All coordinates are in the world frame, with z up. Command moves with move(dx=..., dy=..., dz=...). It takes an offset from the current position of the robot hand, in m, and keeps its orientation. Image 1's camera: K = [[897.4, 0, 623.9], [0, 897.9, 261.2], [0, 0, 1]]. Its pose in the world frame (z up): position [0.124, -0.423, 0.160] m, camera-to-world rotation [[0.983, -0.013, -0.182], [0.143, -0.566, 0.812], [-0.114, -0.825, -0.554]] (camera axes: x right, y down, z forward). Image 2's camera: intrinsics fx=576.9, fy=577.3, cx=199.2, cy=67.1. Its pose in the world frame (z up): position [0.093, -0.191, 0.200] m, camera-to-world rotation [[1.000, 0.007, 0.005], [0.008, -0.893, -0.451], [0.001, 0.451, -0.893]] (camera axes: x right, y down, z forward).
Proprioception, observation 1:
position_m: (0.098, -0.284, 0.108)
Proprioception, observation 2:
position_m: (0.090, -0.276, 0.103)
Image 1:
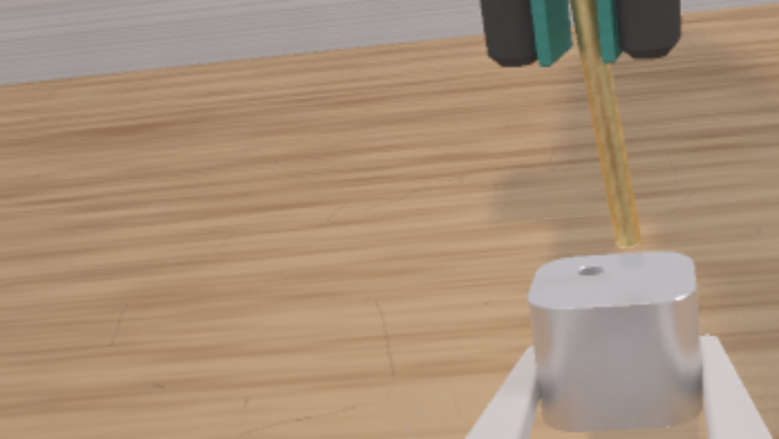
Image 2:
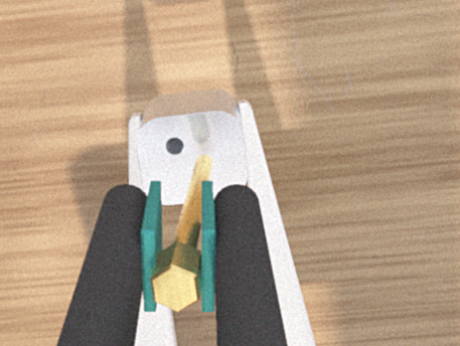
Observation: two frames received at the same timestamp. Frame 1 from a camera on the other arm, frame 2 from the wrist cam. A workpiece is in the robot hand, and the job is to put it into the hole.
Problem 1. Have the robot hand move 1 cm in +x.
move(dx=0.010, dy=0.000, dz=0.000)
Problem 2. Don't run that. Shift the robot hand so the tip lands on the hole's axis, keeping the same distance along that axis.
move(dx=-0.008, dy=0.002, dz=-0.001)
